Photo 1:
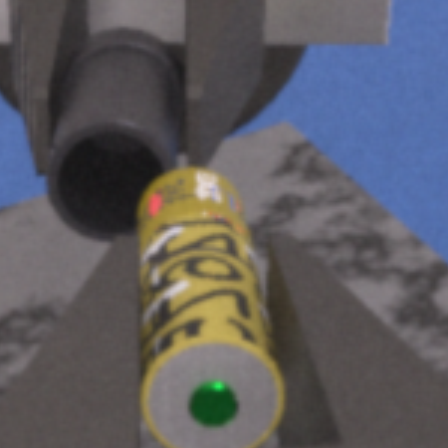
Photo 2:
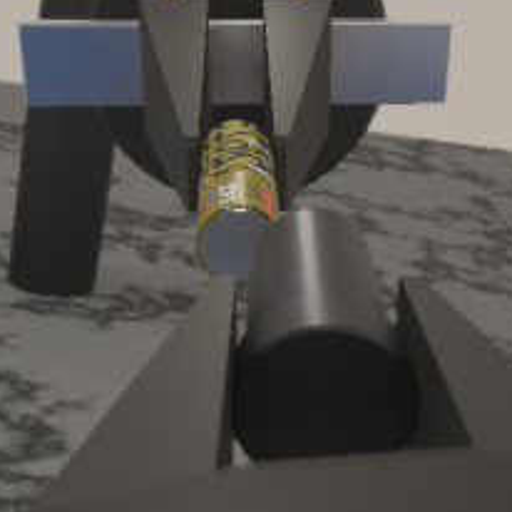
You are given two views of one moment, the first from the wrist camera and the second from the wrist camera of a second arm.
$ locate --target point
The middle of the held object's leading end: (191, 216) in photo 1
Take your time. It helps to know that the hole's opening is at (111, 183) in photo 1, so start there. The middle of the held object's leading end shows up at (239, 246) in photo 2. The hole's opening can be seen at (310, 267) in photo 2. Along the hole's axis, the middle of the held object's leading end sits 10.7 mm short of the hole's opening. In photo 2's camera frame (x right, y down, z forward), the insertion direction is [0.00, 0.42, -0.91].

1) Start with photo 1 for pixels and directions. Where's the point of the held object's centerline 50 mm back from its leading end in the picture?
(213, 401)
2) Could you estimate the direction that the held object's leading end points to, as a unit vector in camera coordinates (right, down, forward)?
[-0.01, -0.40, 0.92]
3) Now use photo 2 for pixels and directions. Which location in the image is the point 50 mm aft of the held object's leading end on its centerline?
(236, 154)
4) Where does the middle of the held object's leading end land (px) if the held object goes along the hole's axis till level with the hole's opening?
(237, 270)
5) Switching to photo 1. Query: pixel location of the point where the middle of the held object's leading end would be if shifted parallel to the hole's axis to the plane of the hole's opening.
(190, 187)
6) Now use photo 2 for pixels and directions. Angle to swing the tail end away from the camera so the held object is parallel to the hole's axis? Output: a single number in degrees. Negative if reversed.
2
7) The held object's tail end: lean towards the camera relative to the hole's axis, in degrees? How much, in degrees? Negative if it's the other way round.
2
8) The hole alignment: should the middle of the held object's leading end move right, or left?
right
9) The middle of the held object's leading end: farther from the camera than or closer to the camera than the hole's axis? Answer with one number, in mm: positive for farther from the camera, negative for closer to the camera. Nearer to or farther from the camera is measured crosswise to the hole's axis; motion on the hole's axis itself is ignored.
0.4
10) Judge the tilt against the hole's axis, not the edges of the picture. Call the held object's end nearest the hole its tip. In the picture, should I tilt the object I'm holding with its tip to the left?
Yes
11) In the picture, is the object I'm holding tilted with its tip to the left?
No
